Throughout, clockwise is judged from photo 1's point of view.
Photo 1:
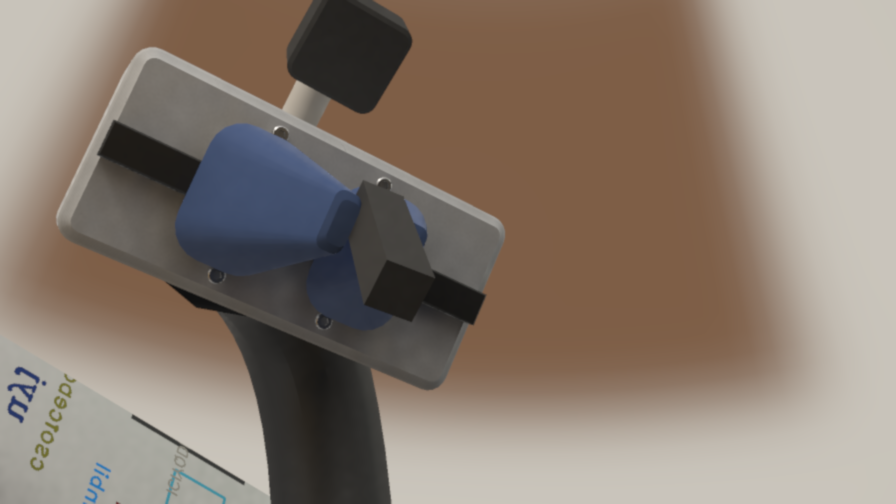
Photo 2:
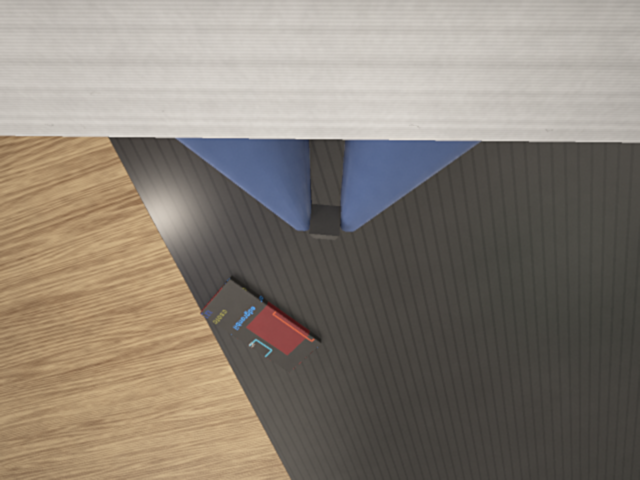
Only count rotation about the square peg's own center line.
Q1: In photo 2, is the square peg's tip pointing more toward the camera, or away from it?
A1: away

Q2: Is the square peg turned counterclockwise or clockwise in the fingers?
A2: counterclockwise
